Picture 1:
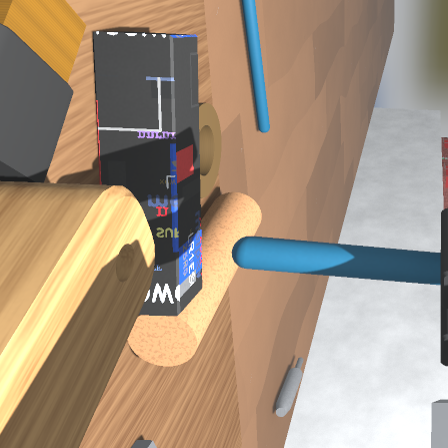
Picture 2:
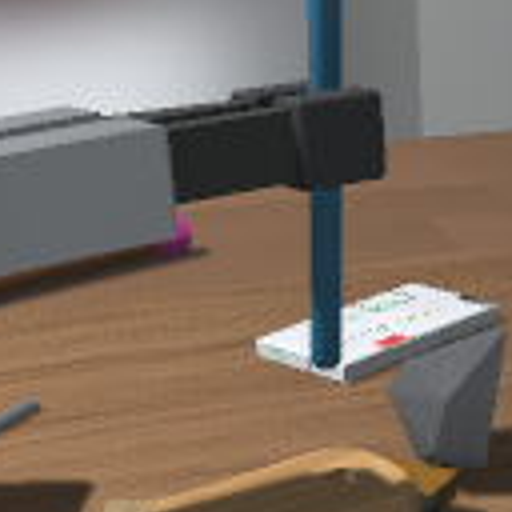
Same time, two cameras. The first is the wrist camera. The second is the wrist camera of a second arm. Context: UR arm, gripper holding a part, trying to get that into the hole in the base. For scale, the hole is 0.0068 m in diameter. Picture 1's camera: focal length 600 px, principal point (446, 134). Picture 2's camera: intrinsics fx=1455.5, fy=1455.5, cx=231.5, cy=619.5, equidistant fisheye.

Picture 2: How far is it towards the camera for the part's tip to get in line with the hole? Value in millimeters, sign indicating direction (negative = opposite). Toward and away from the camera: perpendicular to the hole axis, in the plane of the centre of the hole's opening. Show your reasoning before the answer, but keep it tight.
Picture 2: tip at (326, 369), hole at (343, 475)
Picture 1: tip at (232, 250), hole at (125, 262)
Let g be the gap along the axis, d the offset away from picture 2's camera, and s the offset to the right in picture 2
s ≈ -2.1 mm
In picture 2 it looks 19.4 mm out along the axis: 0.91 g + 0.42 d = 19.4
In picture 1 it looks -2.6 mm across the axis (down is positive): -0.95 d - 0.32 s = -2.6
Solving: g = 19.7 mm, d = 3.4 mm
=> 3.4

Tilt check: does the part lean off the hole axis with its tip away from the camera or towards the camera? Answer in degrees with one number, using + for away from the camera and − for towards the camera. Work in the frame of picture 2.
4

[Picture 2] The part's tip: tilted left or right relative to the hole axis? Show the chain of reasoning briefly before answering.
Tip at (326, 369)
50 mm back along its center line: (325, 101)
If it were straight, that would be at (311, 97)
The difference has a component of 13.4 px right
At about 5.94 px/mm, that's 13.4 / 5.94 = 2.3 mm
Its rear end leans asin(2.3 / 50) = 3° that way, so its tip points left
=> left
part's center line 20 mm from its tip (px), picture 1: (345, 260)
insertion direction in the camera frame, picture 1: [-1.00, -0.04, -0.04]
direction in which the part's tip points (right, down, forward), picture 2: [0.03, 0.82, 0.57]
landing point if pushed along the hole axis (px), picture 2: (331, 467)
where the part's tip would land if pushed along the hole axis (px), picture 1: (119, 247)
